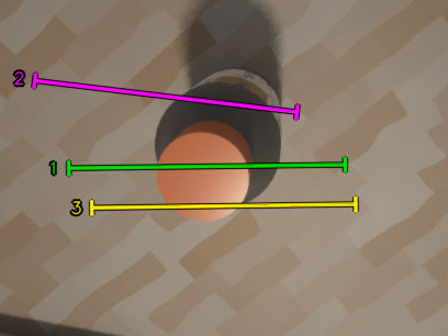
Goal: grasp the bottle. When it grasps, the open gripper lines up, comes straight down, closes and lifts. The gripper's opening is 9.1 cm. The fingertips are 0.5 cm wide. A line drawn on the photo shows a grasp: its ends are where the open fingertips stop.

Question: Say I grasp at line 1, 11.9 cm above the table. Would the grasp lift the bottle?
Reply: Yes
